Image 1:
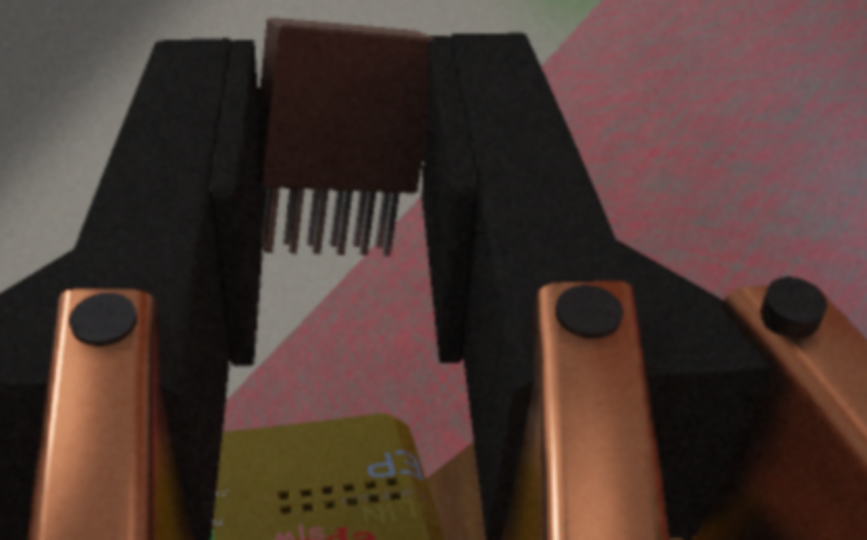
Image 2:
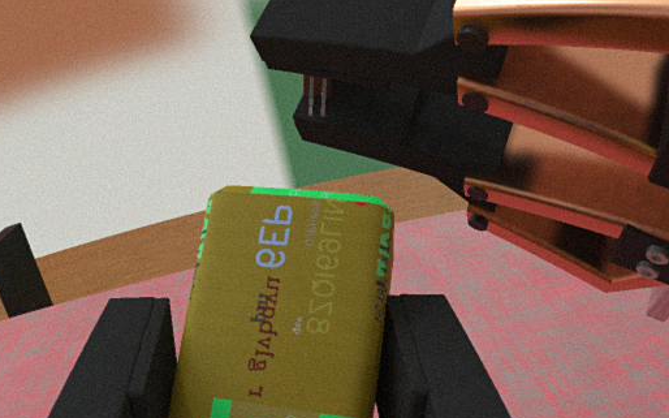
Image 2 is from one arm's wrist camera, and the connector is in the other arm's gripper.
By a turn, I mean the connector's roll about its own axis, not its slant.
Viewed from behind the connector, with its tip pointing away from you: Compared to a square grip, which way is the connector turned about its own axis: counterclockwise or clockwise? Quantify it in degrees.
counterclockwise, 16 degrees
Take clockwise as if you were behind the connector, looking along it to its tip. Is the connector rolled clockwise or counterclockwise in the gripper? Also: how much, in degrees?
counterclockwise, 16 degrees
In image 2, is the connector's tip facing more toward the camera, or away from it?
toward
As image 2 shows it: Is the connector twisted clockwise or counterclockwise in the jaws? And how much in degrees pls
clockwise, 16 degrees
